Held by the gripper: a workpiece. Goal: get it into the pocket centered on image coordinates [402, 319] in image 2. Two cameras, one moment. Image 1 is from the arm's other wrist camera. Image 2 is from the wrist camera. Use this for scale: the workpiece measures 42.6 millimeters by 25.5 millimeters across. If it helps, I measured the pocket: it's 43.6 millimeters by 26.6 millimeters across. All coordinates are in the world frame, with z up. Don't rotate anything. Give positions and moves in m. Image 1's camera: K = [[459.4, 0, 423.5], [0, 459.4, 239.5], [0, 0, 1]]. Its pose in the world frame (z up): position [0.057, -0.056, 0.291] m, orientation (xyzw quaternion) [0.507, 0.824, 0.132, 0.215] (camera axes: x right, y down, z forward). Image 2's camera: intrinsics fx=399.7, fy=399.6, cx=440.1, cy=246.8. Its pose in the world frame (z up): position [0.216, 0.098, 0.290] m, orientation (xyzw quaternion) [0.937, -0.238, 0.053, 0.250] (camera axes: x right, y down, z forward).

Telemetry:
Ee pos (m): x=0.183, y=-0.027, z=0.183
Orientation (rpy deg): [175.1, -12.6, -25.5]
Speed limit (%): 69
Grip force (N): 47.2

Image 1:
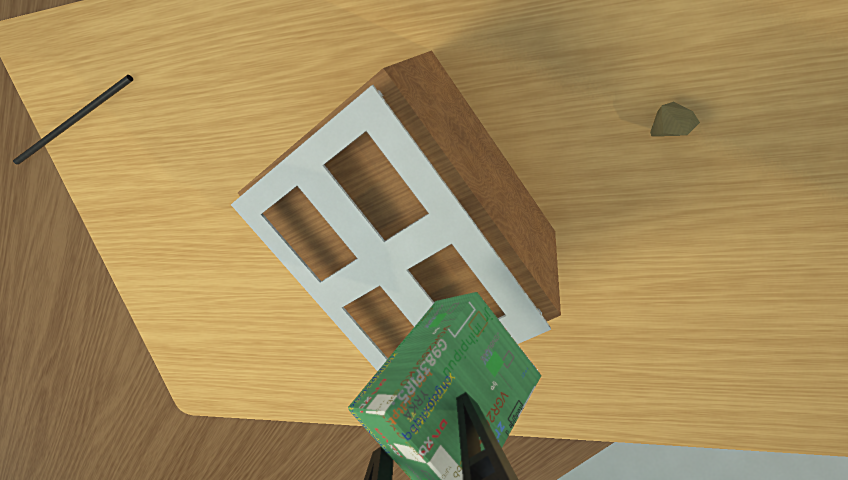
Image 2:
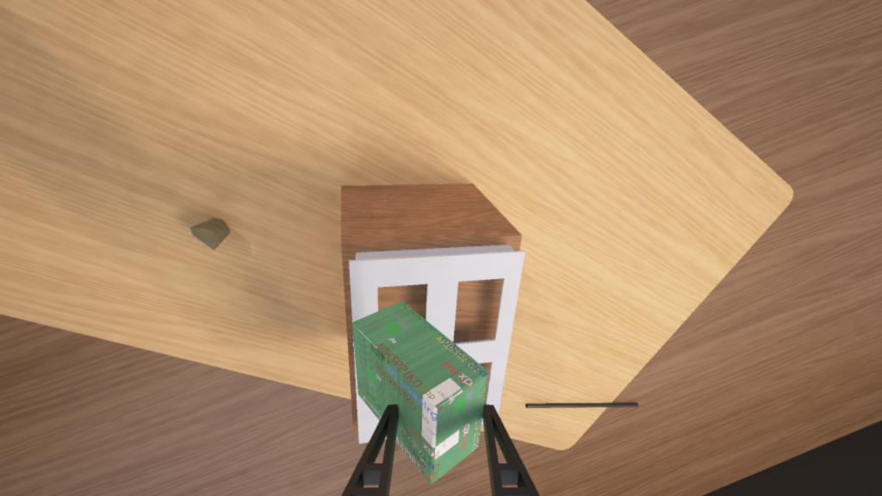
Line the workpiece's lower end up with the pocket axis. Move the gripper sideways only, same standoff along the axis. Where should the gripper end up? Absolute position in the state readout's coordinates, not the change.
x=0.192, y=-0.042, z=0.183
